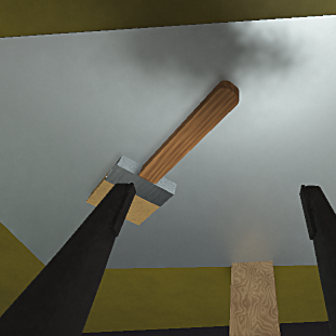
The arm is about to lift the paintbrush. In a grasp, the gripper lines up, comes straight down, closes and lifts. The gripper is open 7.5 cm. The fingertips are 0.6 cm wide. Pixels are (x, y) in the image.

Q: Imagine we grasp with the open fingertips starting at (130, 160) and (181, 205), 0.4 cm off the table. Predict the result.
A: It's held firmly, and lifts cleanly.
